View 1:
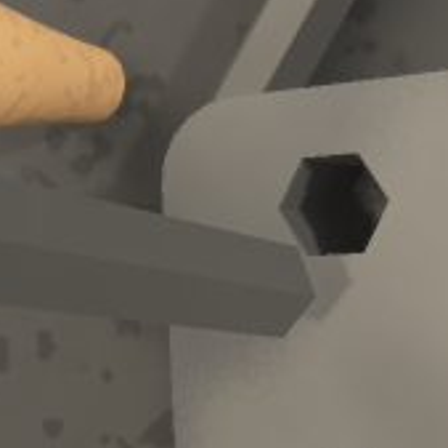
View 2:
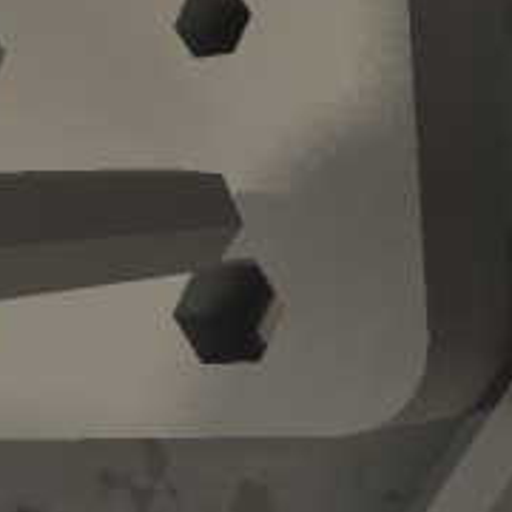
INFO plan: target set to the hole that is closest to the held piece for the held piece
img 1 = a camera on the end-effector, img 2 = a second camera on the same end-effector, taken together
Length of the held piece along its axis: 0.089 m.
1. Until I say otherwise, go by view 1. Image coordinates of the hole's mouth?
x=332, y=204
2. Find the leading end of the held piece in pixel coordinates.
x=265, y=288
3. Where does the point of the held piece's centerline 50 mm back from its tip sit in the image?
x=33, y=247
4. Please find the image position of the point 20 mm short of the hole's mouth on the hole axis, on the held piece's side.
x=265, y=199
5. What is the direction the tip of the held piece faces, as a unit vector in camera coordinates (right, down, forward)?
[0.60, 0.10, 0.80]
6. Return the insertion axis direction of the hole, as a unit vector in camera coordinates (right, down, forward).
[0.60, 0.02, 0.80]
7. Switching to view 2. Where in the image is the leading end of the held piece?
x=191, y=218
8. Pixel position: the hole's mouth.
x=227, y=311
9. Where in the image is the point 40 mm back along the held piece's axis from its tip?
x=5, y=233
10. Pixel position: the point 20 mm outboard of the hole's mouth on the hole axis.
x=153, y=310
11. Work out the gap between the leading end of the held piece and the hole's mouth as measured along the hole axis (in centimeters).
1.50 cm
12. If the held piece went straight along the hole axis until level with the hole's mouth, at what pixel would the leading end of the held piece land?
x=244, y=225
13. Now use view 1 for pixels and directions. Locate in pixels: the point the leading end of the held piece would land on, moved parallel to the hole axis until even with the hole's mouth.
x=316, y=287
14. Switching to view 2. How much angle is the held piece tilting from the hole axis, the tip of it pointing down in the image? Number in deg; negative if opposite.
-5
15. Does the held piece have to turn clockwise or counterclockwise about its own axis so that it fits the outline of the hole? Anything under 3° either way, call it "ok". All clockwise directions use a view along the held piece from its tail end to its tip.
counterclockwise
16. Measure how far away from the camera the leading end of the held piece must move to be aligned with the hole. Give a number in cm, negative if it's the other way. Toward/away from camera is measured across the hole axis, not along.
0.13
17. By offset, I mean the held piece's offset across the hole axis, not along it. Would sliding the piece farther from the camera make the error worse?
No
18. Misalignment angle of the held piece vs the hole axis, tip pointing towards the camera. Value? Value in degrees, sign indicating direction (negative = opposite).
0
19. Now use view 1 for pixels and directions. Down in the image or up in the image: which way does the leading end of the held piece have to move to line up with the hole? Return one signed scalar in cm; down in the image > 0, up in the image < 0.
-0.97
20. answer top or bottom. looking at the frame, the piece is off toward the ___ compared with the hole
bottom
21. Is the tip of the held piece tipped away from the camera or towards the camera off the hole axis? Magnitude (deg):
0°
